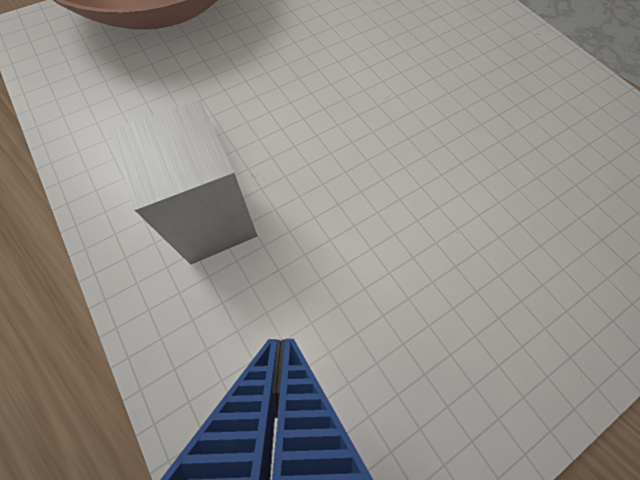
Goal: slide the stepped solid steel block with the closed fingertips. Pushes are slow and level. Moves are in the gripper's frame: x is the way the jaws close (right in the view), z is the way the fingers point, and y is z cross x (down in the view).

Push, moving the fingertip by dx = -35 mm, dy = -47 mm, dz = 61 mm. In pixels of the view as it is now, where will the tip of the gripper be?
(205, 170)

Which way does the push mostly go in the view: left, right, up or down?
up

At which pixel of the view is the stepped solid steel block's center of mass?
(191, 180)

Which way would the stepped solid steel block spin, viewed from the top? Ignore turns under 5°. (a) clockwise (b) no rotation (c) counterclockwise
c

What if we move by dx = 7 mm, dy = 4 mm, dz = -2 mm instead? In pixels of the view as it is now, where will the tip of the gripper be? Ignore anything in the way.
(302, 362)

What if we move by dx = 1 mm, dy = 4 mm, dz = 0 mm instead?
(285, 360)

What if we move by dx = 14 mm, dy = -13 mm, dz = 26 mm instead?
(320, 277)

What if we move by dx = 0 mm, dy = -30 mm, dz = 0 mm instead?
(275, 281)

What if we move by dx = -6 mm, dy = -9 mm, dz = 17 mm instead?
(267, 300)

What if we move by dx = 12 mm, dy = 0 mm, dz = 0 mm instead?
(316, 350)

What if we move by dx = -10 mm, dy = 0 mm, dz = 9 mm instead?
(258, 332)
